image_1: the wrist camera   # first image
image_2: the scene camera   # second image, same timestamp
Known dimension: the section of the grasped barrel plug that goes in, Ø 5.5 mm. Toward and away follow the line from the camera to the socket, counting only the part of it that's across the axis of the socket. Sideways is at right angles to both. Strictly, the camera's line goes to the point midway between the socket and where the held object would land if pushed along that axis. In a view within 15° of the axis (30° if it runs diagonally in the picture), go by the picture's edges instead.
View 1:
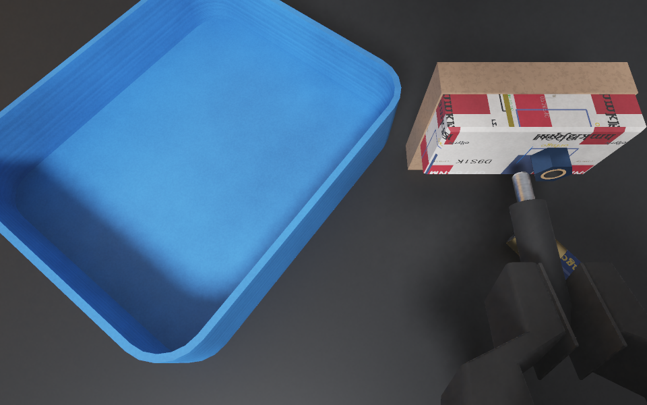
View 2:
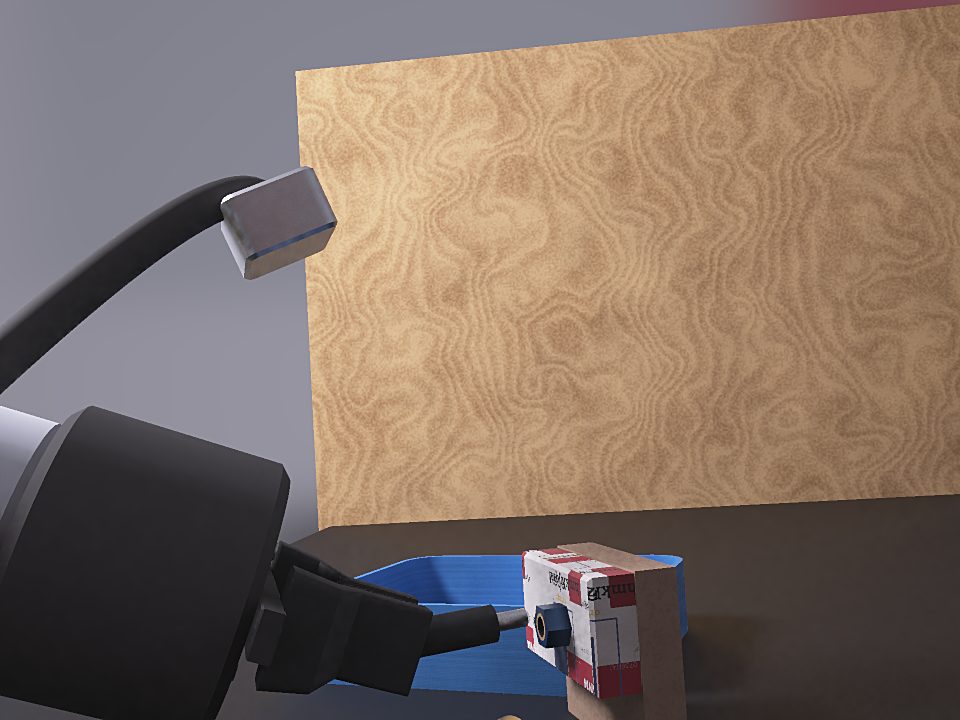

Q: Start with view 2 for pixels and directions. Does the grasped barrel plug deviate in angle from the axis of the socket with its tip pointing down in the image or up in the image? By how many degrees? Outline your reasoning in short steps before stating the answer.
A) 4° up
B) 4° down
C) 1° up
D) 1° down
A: Tip at (527, 616)
30 mm back along its center line: (432, 635)
If it were straight, that would be at (430, 628)
The difference has a component of 7.1 px down in the image
At about 3.52 px/mm, that's 7.1 / 3.52 = 2.0 mm
Its tail end leans asin(2.0 / 30) = 4° that way, so its tip points up in the image
Answer: A
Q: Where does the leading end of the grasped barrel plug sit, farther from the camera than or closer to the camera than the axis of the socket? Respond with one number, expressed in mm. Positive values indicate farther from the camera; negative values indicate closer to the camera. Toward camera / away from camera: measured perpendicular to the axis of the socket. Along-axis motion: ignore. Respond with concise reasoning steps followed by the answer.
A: View 2: tip at (527, 616), socket at (540, 626)
View 1: tip at (519, 173), socket at (553, 174)
Let g be the gap along the axis, d the offset away from view 2's camera, and s the offset downward in view 2
s ≈ -3.4 mm
In view 2 it looks 3.7 mm out along the axis: 0.95 g + 0.3 d = 3.7
In view 1 it looks -9.5 mm across the axis (right is positive): -0.94 d - 0.35 s = -9.5
Solving: g = 0.3 mm, d = 11.4 mm
Answer: 11.4
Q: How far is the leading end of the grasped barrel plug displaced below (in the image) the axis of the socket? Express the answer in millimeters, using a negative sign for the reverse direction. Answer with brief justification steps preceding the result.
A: Tip at (527, 616), socket at (540, 626)
Gap along the axis ≈ 0.3 mm
Pushed straight in, it lands at (528, 616)
Its miss has a component of 11.7 px up in the image
Scale that way ≈ 3.48 px/mm
Offset = 11.7 / 3.48 = 3.4 mm
Answer: -3.4
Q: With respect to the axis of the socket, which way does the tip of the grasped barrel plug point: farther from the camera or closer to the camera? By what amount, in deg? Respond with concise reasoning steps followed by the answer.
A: If it were straight, the grasped barrel plug would be seen about 73° from end-on
It's seen about 71° from end-on
Its tail end leans 73 - 71 = 2° closer to the camera, so its tip points farther from the camera
Answer: Farther, 2°
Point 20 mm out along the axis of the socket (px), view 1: (566, 229)
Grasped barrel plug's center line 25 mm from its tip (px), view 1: (536, 245)
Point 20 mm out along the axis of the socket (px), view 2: (474, 635)
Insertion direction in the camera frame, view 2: [0.96, -0.04, 0.26]
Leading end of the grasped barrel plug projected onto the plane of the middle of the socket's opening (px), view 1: (519, 173)
